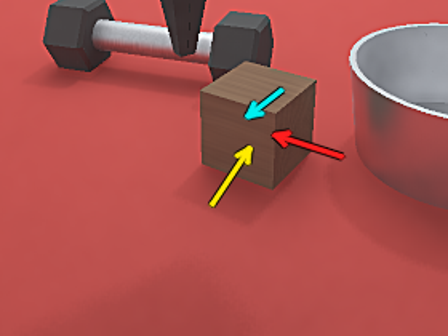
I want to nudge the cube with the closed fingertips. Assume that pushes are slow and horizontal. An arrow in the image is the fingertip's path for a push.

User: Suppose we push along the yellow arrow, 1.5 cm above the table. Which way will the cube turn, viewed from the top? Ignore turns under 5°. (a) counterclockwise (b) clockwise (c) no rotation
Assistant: c
